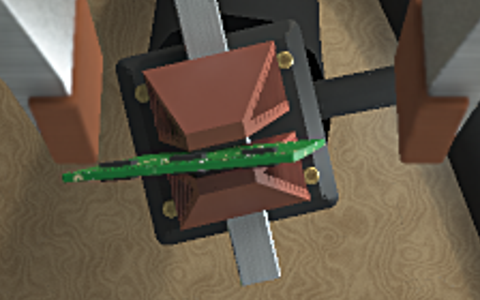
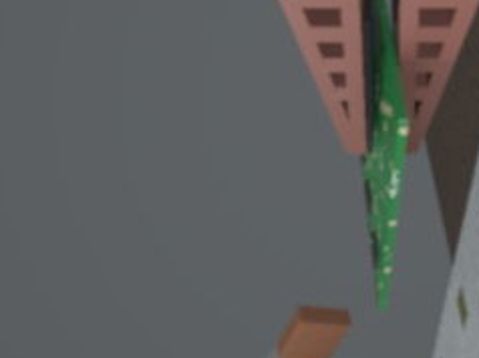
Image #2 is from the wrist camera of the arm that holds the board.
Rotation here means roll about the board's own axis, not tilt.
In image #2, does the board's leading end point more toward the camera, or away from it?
Away
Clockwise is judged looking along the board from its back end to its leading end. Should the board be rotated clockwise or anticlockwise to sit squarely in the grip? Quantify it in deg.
7° clockwise
